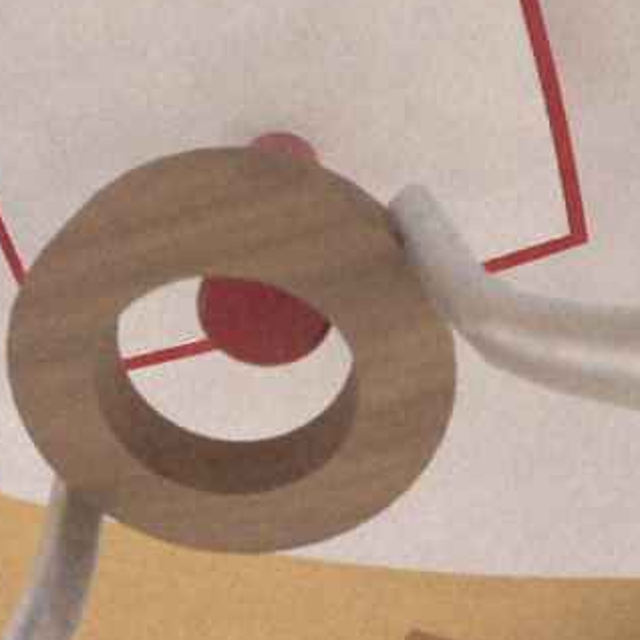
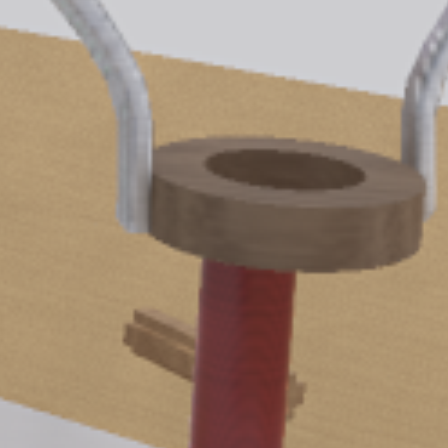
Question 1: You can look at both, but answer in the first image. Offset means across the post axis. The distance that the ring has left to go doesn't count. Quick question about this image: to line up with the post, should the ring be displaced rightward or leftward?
It should be displaced rightward.
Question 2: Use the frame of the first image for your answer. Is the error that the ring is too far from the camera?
Yes
